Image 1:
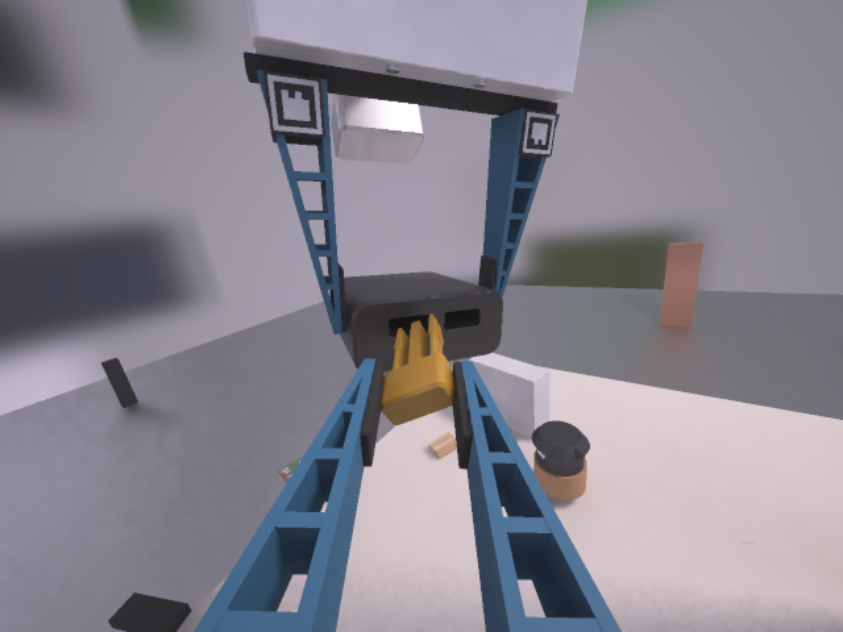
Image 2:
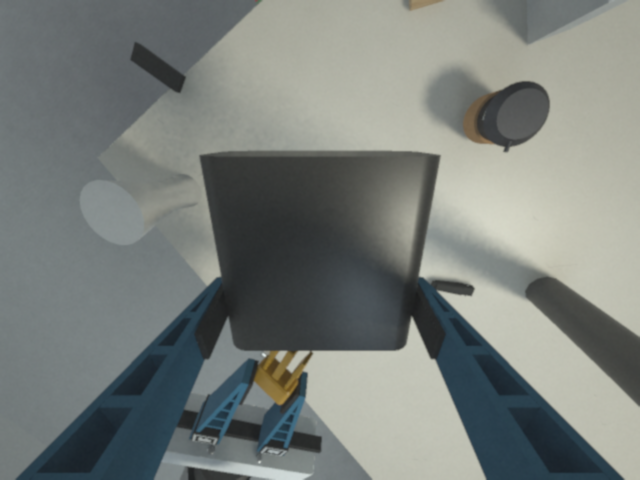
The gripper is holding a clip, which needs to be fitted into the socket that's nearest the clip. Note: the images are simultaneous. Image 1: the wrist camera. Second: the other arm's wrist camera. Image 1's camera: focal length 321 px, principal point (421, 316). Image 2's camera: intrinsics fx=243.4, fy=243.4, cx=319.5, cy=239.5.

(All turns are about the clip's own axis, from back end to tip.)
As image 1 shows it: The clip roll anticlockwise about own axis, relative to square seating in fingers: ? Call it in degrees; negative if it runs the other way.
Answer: 29
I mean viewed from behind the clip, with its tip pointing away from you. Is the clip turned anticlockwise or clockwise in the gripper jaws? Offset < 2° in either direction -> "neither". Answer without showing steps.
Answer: Anticlockwise
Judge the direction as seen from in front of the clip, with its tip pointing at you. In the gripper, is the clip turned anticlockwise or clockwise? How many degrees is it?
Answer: Clockwise, 29°
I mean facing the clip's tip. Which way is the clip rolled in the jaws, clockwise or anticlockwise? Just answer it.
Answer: Clockwise
